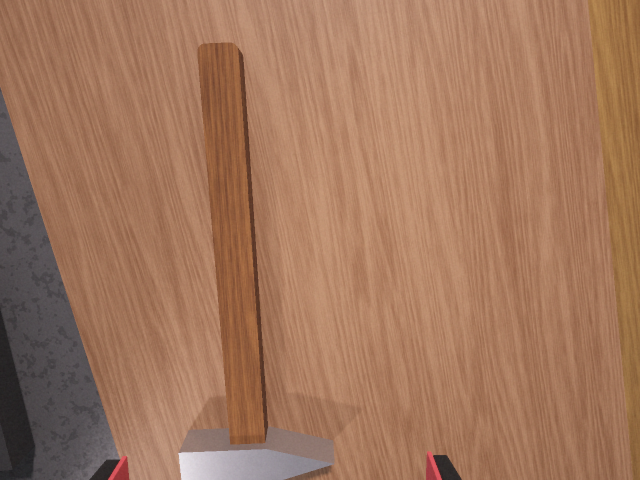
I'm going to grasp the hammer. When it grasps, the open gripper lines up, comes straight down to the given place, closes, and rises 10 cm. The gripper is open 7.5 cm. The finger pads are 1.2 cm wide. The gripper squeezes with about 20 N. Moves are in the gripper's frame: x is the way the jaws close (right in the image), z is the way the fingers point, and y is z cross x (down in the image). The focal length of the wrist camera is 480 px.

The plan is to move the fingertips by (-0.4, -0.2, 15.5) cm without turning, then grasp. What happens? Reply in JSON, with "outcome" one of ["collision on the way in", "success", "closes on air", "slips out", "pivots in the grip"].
{"outcome": "collision on the way in"}
